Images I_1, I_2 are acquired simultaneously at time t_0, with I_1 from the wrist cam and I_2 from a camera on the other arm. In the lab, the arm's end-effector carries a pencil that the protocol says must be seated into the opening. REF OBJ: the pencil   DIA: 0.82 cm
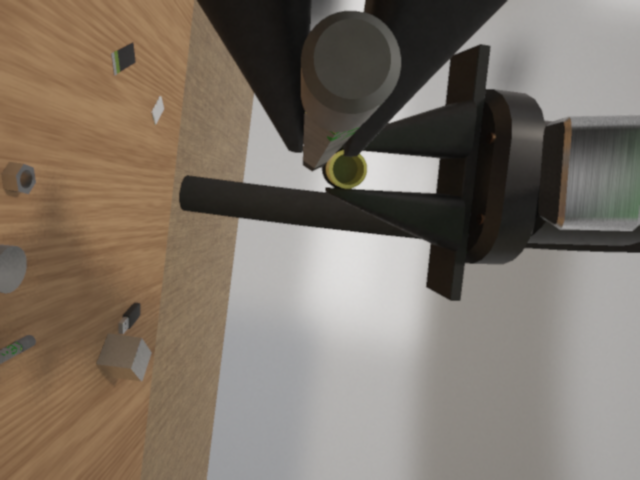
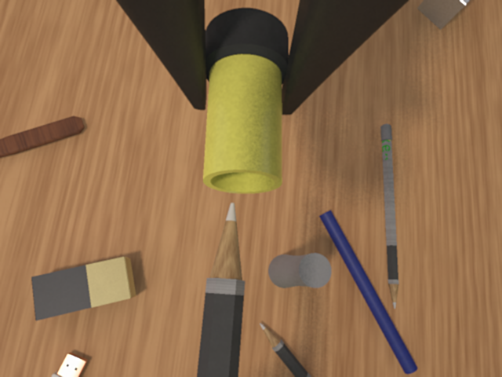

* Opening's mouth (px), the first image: (348, 169)
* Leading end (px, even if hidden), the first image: (311, 162)
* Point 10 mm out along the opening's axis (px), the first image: (351, 169)
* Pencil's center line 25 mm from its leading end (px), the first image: (313, 158)
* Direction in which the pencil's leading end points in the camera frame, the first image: [-0.04, -0.10, 0.99]
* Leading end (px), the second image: (232, 203)
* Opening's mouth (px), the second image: (242, 182)
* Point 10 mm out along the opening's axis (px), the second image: (241, 235)
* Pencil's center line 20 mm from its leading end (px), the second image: (224, 295)
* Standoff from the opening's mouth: 0.4 mm
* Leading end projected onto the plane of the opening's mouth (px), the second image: (232, 201)
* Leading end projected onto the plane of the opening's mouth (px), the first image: (311, 162)
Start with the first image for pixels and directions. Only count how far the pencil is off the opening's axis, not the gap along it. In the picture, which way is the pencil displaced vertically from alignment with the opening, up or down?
Up
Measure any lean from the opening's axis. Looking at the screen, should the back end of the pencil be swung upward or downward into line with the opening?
downward
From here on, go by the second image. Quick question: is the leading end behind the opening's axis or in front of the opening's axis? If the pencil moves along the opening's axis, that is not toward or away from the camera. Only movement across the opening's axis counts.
Behind
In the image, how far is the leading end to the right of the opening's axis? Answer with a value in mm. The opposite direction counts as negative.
-1.9
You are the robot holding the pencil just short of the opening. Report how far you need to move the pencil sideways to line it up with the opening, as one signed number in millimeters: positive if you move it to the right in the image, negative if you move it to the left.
+1.9 mm
